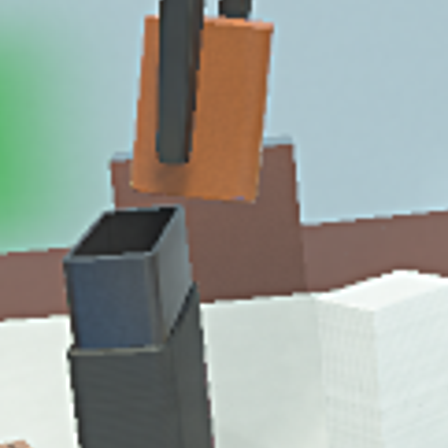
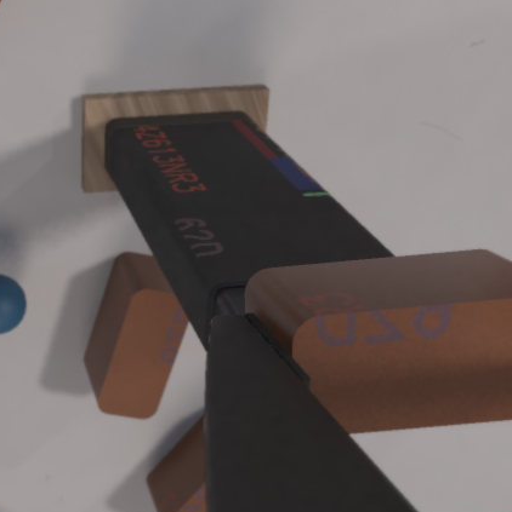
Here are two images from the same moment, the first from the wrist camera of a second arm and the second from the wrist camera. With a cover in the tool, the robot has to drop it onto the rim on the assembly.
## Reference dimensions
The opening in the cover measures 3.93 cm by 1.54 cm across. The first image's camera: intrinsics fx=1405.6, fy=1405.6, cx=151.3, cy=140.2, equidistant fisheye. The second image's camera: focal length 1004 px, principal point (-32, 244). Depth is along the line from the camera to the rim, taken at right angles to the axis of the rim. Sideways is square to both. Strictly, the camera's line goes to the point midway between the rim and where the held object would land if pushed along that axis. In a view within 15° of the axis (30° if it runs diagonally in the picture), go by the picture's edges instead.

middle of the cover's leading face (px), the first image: (199, 178)
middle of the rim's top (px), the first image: (127, 230)
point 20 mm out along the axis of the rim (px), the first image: (113, 107)
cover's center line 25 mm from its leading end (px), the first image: (214, 20)
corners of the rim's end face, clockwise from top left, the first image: (103, 210), (185, 203), (154, 255), (59, 262)
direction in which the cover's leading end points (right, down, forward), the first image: [-0.09, 0.99, 0.11]
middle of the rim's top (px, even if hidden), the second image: (340, 353)
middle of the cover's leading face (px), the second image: (372, 311)
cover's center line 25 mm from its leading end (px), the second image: (442, 366)
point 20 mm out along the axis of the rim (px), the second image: (390, 418)
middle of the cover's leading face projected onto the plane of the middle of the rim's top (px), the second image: (353, 290)
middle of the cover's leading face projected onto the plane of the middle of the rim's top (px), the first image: (204, 226)
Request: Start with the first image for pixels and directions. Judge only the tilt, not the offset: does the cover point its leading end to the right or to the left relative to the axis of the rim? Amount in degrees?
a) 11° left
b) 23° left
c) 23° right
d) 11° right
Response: a
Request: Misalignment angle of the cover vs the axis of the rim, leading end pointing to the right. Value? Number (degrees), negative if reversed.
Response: -11
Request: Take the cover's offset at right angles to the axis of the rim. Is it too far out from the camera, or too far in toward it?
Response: Too far in toward the camera, 2.8 mm.
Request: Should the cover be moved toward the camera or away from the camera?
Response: away from the camera
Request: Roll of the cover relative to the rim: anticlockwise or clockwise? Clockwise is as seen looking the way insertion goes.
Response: anticlockwise
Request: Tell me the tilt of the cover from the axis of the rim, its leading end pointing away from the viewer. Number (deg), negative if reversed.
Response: -1
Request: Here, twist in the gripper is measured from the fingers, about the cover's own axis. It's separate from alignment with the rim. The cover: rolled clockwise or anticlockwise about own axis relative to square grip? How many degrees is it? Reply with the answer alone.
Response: anticlockwise, 5°
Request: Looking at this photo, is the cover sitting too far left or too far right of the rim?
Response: It's sitting too far right.
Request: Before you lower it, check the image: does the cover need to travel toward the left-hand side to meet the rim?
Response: Yes
